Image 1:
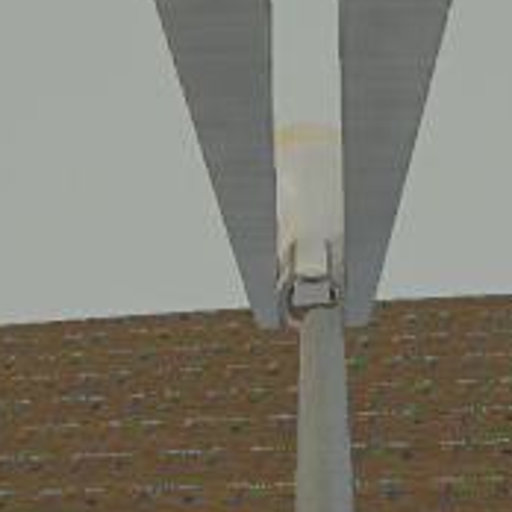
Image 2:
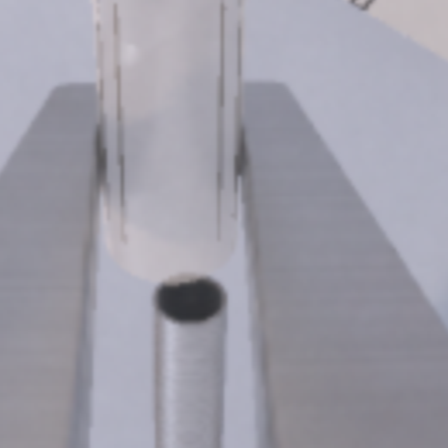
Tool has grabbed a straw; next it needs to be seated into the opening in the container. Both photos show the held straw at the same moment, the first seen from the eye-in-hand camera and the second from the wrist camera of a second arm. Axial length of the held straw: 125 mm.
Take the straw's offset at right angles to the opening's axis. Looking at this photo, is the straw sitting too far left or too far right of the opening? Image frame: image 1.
It's sitting too far right.

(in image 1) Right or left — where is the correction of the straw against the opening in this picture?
Left

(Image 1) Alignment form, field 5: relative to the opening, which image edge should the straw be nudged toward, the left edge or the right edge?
Left edge

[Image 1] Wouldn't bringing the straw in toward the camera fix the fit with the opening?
Yes

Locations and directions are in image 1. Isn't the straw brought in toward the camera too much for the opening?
No

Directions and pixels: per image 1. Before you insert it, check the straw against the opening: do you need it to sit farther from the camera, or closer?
Closer

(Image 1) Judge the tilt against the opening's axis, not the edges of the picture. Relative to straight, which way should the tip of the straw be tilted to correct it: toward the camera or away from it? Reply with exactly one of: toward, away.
toward

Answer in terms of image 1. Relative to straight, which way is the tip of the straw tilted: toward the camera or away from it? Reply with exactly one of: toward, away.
away

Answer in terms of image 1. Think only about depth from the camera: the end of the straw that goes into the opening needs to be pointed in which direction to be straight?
Toward the camera
